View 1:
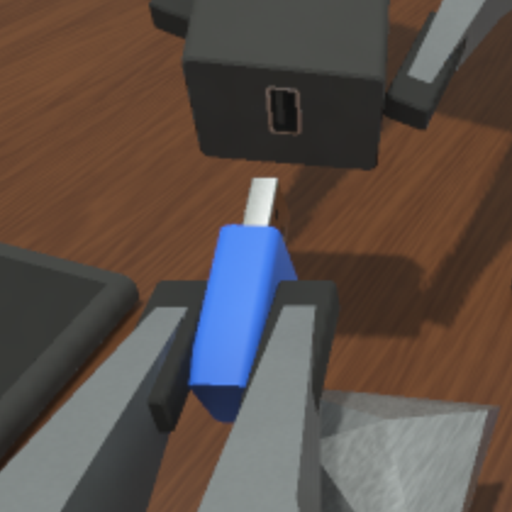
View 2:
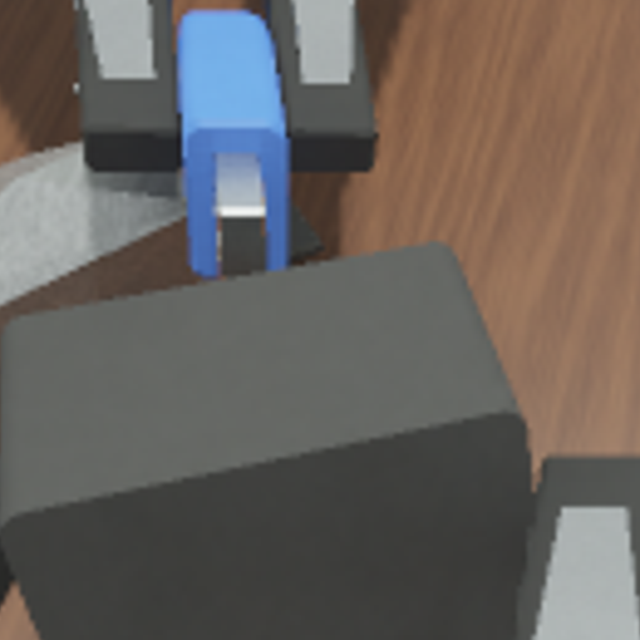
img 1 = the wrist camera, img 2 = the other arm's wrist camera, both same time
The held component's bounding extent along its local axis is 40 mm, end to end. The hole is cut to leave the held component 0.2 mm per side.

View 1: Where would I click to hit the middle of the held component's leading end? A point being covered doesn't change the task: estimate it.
(272, 197)

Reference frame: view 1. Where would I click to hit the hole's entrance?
(284, 111)

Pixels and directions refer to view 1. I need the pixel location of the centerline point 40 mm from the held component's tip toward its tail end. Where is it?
(231, 404)

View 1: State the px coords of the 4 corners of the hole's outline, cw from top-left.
(269, 88), (296, 91), (297, 132), (272, 130)

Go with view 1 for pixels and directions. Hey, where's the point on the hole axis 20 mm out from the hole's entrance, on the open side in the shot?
(273, 196)

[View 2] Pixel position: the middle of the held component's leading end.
(244, 265)

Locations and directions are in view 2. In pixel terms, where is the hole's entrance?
(268, 391)

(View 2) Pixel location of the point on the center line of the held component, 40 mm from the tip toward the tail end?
(225, 82)

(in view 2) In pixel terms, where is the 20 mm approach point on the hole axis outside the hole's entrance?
(244, 276)

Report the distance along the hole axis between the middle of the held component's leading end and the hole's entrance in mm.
20.6 mm

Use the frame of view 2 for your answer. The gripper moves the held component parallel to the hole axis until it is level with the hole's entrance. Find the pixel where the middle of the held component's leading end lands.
(269, 383)

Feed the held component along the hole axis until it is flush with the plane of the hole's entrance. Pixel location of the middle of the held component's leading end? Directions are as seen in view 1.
(283, 108)

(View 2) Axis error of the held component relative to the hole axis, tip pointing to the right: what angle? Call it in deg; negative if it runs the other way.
-3

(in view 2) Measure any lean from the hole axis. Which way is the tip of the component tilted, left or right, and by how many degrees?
Left, 3 degrees

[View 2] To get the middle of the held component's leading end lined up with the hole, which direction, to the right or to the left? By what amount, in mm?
Left, 0.2 mm

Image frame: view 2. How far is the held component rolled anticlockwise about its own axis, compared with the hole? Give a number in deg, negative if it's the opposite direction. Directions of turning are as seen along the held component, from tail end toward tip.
9
